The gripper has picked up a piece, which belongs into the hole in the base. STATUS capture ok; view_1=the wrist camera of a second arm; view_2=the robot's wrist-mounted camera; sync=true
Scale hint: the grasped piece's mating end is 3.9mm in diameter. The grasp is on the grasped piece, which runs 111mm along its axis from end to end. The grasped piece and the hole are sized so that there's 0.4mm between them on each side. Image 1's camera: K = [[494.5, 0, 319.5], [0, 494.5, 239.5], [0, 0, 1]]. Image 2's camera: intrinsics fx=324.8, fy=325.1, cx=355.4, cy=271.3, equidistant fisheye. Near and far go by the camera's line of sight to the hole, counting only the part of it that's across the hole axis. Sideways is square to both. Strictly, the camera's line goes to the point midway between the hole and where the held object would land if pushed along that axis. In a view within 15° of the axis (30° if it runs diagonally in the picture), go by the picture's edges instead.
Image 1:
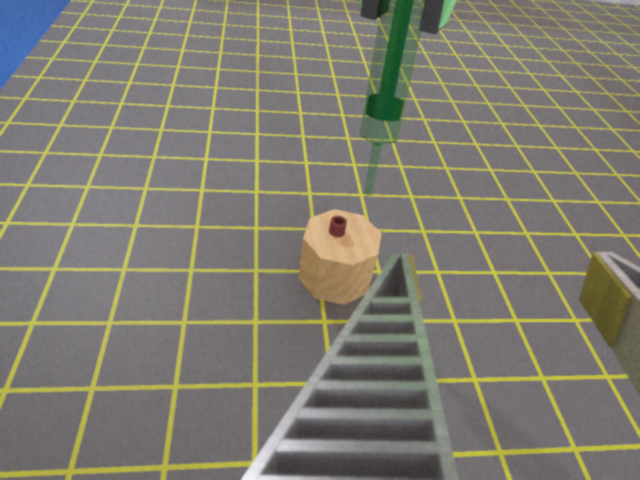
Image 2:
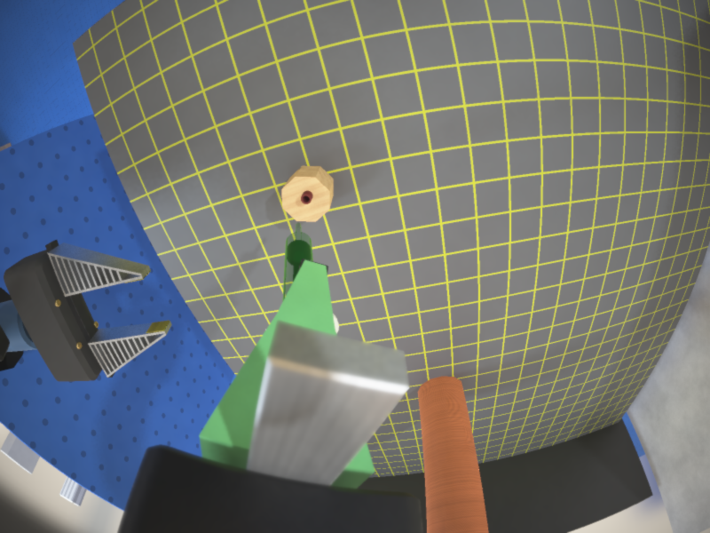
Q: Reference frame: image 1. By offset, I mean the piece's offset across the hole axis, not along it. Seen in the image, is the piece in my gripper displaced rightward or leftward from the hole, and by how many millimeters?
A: Rightward, 9.7 mm

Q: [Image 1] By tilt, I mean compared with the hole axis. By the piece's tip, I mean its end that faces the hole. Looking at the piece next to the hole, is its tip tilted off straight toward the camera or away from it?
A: Its tip is tilted off toward the camera.

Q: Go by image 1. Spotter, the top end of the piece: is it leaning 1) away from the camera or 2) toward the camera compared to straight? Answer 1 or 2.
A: 1

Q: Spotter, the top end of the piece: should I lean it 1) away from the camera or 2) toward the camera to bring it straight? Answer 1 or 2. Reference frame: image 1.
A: 2

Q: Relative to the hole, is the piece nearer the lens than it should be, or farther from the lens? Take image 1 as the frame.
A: Nearer

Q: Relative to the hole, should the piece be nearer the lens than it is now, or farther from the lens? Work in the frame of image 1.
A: Farther

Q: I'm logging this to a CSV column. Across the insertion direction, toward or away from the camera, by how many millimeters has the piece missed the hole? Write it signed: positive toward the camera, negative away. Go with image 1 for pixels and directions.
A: 2.0
